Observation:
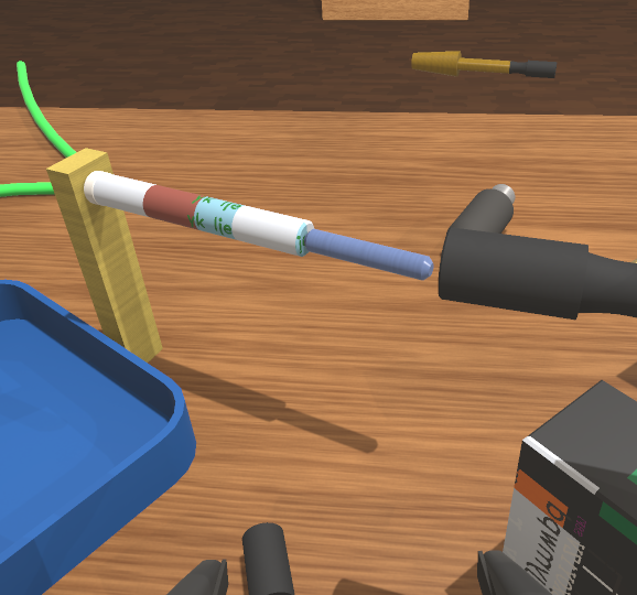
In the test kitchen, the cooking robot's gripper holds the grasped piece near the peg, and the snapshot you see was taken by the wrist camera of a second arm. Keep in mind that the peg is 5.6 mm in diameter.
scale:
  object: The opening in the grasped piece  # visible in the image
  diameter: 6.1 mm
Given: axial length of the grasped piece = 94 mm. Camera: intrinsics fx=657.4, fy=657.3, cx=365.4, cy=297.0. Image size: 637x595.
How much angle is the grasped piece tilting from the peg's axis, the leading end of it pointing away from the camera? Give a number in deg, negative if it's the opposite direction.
-8
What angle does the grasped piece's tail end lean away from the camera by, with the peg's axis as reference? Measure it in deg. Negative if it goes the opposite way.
+8
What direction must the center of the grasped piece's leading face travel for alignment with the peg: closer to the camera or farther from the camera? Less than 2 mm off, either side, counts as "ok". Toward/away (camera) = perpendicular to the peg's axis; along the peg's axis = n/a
Farther
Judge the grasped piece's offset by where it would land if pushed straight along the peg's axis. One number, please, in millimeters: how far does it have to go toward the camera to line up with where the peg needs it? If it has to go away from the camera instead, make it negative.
-53 mm
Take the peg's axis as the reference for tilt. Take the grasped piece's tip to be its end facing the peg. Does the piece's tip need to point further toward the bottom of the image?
No
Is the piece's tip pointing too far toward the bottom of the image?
Yes
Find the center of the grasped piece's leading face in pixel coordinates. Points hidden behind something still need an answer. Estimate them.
(444, 263)
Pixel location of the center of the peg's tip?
(431, 269)
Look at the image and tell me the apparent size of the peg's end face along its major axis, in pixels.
13
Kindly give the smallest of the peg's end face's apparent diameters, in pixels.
4
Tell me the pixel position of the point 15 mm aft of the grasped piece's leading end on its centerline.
(556, 278)
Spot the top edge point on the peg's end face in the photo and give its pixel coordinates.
(432, 263)
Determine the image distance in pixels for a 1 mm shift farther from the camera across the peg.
1.3
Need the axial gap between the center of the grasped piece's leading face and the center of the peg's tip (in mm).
18
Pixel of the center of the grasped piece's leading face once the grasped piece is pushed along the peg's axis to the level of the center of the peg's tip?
(333, 236)
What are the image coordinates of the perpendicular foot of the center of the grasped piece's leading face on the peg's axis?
(507, 288)
